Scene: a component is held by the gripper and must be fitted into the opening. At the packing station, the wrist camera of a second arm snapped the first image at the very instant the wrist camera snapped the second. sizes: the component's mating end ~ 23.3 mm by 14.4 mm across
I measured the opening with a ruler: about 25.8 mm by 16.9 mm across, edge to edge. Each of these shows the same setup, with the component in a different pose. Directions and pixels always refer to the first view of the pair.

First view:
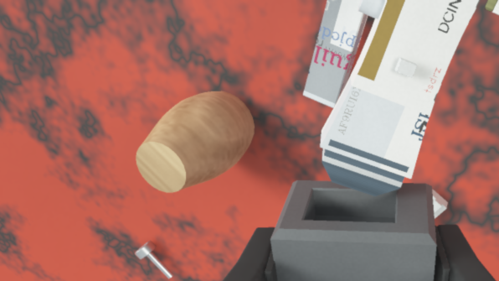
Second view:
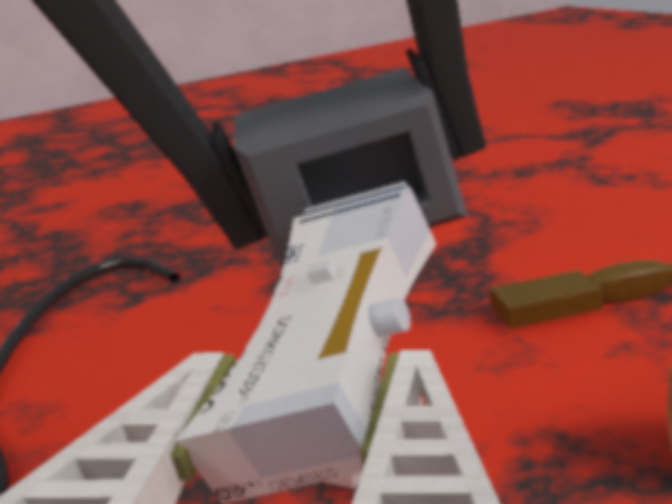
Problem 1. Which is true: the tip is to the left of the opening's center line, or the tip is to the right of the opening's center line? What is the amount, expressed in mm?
0.6 mm right
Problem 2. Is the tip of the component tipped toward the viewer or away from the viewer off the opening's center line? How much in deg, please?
6° toward
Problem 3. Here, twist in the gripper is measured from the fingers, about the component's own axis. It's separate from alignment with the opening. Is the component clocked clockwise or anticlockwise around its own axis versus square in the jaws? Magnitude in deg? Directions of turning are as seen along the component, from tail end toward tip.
16° anticlockwise
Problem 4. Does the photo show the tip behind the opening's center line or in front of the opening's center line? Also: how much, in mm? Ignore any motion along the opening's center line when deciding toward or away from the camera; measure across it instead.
5.1 mm behind

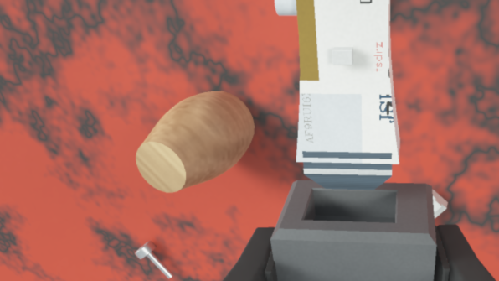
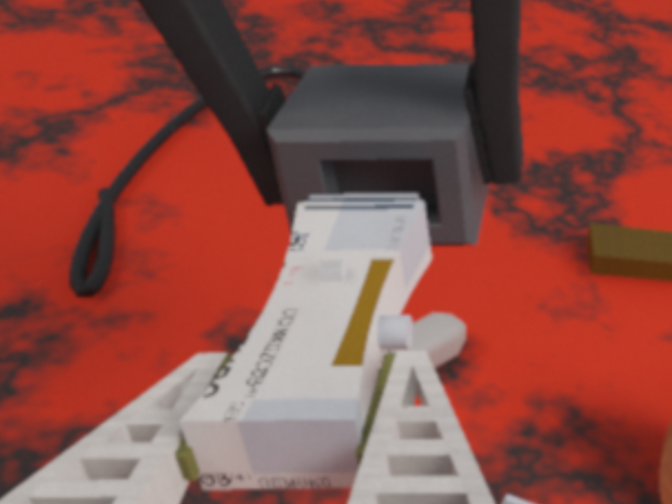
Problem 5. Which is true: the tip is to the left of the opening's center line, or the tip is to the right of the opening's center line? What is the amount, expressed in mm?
0.0 mm
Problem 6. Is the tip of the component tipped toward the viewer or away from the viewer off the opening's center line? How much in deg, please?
0°
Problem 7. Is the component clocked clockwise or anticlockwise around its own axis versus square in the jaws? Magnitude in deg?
0°
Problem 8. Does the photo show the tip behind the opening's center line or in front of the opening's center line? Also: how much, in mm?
0.0 mm

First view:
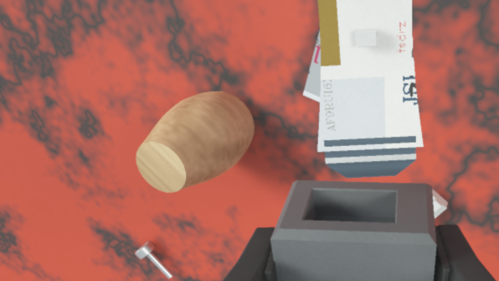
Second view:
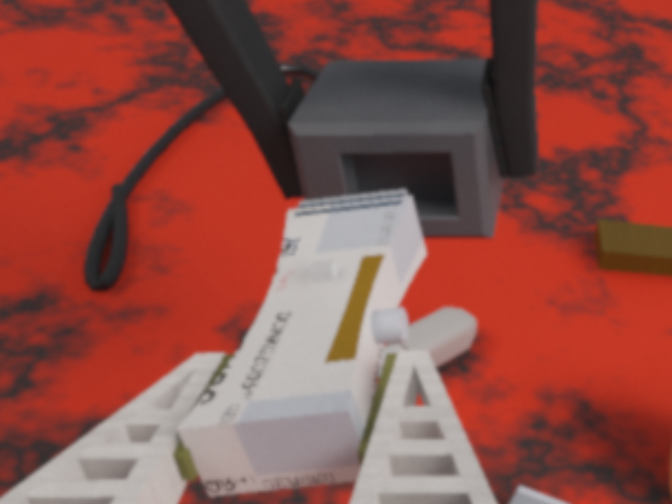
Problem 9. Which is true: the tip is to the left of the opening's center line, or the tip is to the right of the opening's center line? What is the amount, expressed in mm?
5.6 mm right
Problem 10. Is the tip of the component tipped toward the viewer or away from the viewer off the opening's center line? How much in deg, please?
0°
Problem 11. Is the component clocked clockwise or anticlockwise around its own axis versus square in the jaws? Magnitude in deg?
6° anticlockwise
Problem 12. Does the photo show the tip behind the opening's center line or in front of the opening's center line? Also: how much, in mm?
0.6 mm in front

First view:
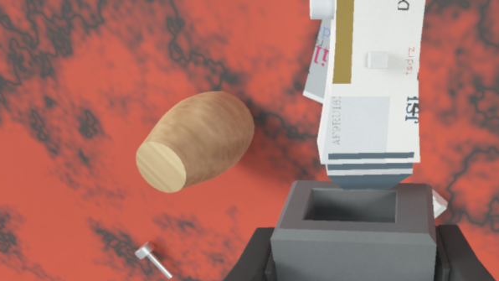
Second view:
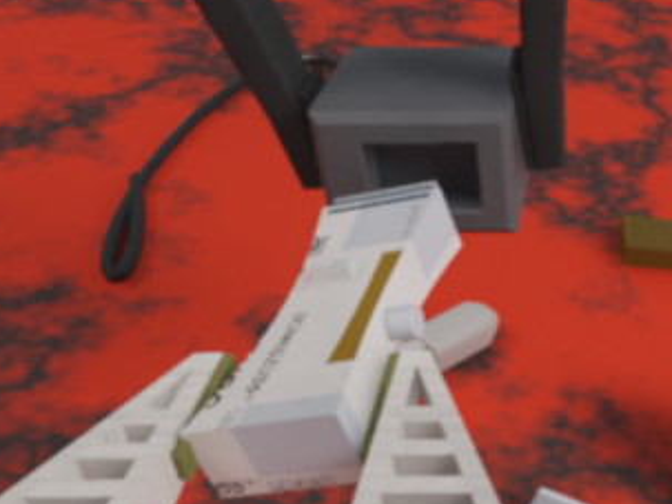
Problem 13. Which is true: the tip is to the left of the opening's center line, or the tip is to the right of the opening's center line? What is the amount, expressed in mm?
4.1 mm right
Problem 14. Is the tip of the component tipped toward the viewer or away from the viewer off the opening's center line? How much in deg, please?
1° toward
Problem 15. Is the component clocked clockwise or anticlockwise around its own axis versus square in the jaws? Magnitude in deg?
13° anticlockwise
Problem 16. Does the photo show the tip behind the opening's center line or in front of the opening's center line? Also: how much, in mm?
3.2 mm behind

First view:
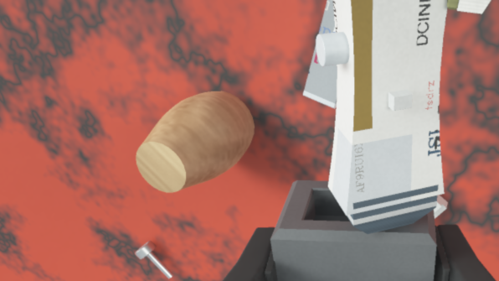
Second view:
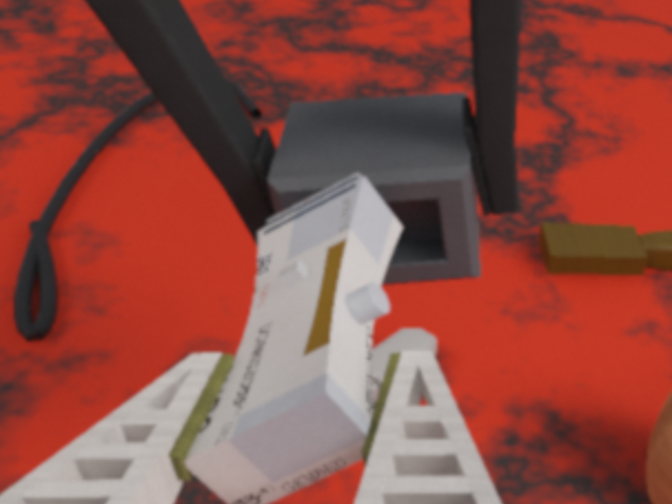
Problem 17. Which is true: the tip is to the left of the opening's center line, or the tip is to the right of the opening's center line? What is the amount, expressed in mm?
9.3 mm right
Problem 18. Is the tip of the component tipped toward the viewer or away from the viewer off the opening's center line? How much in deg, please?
1° away
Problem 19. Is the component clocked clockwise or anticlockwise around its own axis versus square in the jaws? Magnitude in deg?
26° anticlockwise
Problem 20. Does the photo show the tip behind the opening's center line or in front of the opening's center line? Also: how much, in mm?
9.7 mm in front
